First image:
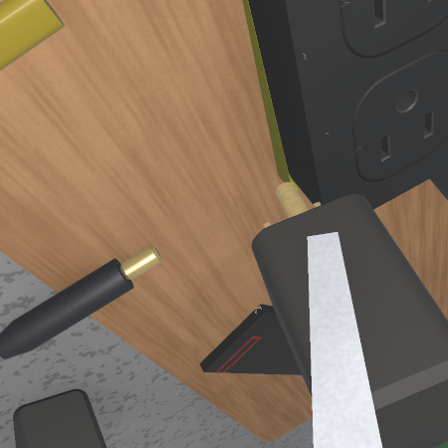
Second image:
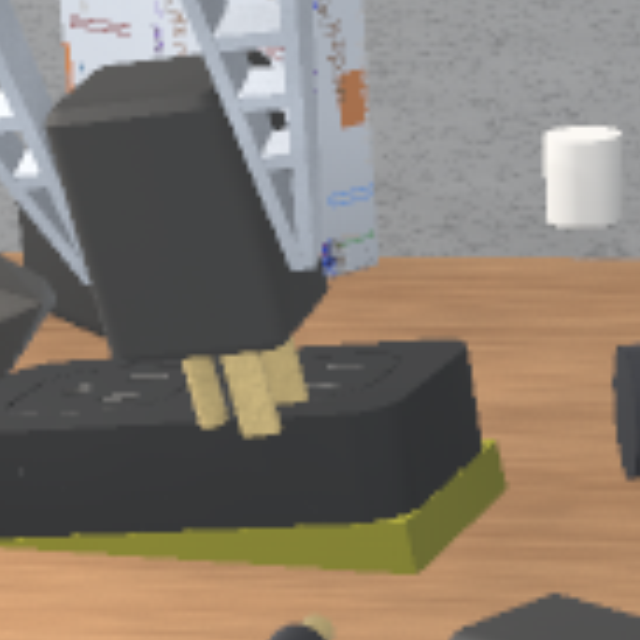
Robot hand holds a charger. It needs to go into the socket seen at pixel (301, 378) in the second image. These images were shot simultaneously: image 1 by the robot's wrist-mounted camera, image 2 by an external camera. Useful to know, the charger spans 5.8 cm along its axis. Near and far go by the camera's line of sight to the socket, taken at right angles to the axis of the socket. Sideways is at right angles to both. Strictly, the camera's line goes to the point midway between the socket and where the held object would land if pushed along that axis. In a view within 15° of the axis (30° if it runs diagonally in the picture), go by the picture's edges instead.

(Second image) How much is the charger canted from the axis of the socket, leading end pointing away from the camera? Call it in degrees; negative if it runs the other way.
+7

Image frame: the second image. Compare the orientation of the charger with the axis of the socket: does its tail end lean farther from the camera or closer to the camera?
closer

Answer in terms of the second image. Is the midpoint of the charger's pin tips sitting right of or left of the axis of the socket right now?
left

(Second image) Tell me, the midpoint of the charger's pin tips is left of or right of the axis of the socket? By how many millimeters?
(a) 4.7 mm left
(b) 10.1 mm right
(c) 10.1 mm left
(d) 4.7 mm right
c

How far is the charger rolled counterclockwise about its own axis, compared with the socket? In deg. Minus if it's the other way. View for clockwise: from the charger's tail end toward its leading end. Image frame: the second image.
0

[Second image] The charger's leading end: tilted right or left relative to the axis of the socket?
right

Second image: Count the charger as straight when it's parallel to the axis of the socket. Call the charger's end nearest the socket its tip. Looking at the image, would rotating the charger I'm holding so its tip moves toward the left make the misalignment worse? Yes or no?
No

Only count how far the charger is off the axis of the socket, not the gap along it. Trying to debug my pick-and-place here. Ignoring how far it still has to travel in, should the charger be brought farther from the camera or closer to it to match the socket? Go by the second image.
Farther

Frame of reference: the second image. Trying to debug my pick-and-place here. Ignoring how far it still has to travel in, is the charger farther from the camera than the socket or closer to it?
Closer
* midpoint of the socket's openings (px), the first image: (407, 120)
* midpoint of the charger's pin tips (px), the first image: (289, 206)
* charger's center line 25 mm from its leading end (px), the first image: (331, 286)
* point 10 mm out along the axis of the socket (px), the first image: (434, 143)
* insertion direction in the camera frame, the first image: [-0.45, -0.65, 0.61]
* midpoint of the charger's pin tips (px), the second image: (247, 420)
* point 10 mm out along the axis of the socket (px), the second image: (292, 320)
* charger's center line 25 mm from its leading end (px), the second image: (208, 276)
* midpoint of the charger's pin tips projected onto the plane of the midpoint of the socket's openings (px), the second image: (249, 433)
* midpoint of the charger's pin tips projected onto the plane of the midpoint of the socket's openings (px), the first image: (284, 200)
